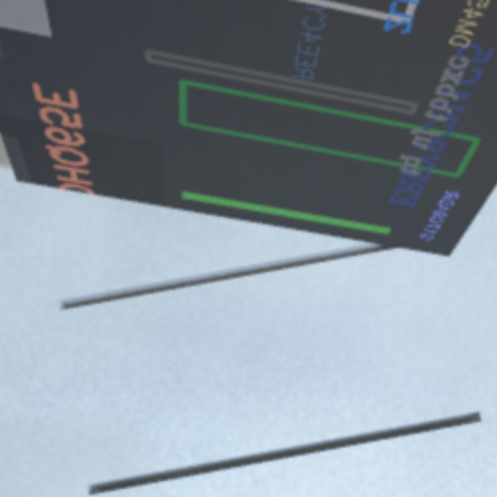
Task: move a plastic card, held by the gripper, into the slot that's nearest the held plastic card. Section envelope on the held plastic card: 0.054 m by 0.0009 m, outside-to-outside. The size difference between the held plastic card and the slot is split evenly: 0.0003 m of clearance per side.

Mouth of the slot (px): (250, 270)
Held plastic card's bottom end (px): (241, 218)
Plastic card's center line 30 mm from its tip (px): (264, 43)
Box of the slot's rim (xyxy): [63, 231, 436, 309]
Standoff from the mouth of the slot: 13 mm
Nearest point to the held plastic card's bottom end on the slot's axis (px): (241, 230)
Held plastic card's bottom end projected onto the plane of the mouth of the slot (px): (250, 258)
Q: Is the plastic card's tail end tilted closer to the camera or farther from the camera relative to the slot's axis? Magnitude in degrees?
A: Farther, 4 degrees
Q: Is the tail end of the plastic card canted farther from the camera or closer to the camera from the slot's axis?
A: Farther
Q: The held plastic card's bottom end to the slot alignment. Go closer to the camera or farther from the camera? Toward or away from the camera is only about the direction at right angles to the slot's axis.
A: Closer
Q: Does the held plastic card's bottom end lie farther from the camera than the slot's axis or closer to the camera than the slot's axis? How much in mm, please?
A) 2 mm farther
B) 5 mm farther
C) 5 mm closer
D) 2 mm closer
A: A
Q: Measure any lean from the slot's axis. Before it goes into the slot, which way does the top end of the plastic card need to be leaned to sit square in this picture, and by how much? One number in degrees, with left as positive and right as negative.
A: 11°
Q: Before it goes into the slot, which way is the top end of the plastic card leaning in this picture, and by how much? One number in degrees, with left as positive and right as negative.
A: -11°
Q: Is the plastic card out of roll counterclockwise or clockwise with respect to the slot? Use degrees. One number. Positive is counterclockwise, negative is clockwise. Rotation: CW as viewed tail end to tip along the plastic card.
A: -17
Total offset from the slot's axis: 2 mm
